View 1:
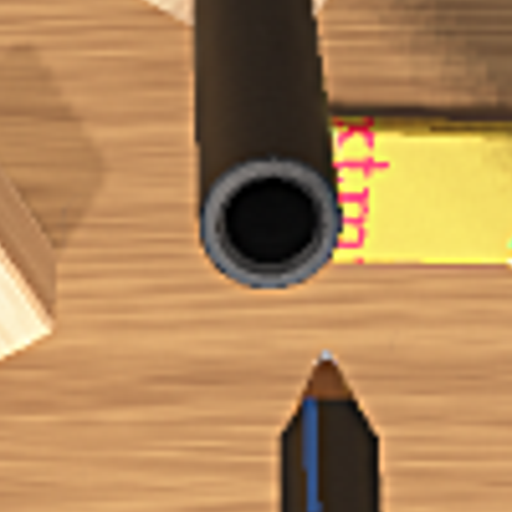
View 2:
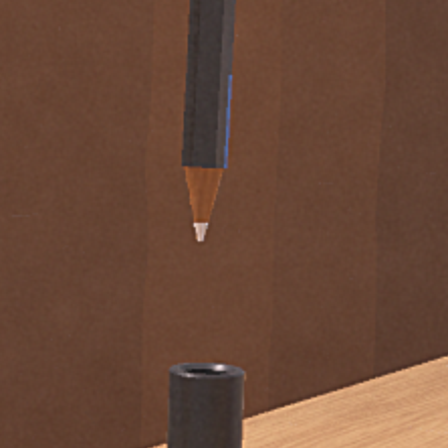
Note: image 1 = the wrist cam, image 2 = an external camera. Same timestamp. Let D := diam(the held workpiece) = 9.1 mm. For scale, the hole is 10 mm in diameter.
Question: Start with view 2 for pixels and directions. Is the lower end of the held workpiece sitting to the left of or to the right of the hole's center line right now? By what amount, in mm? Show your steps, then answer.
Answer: Leading end at [200, 241], hole at [206, 369]
Gap along the axis ≈ 26.4 mm
Pushed straight in, it lands at [196, 372]
Its miss has a component of 10.7 px to the left
Scale that way ≈ 4.94 px/mm
Offset = 10.7 / 4.94 = 2.2 mm
Final answer: 2.2 mm left

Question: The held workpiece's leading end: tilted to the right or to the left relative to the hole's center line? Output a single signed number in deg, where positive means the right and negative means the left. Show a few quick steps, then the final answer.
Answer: Leading end at [200, 241]
30 mm back along its center line: [208, 91]
If it were straight, that would be at [204, 90]
The difference has a component of 3.2 px to the right
At about 5.02 px/mm, that's 3.2 / 5.02 = 0.6 mm
Its rear end leans asin(0.6 / 30) = 1° that way, so its leading end points to the left
Final answer: -1

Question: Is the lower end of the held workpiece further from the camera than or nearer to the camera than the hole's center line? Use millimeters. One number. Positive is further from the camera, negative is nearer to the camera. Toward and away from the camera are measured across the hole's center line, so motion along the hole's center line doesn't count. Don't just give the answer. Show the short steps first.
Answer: View 2: leading end at [200, 241], hole at [206, 369]
View 1: leading end at [325, 352], hole at [271, 225]
Let g be the gap along the axis, d the offset away from view 2's camera, and s the offset to the right in view 2
s ≈ -2.2 mm
In view 2 it looks 25.3 mm out along the axis: 0.98 g + 0.18 d = 25.3
In view 1 it looks 4.3 mm across the axis (right is positive): -0.9 d - 0.44 s = 4.3
Solving: g = 26.5 mm, d = -3.7 mm
Final answer: -3.7

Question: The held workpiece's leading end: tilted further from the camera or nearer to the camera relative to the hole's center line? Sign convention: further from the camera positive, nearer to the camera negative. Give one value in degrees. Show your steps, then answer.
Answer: If it were straight, the held workpiece would be seen about 84° from end-on
It's seen about 86° from end-on
Its rear end leans 86 - 84 = 2° further from the camera, so its leading end points nearer to the camera
Final answer: -2
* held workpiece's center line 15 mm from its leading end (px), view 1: [328, 436]
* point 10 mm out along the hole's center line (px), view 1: [275, 271]
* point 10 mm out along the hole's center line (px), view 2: [208, 320]
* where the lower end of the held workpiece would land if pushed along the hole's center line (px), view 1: [311, 224]
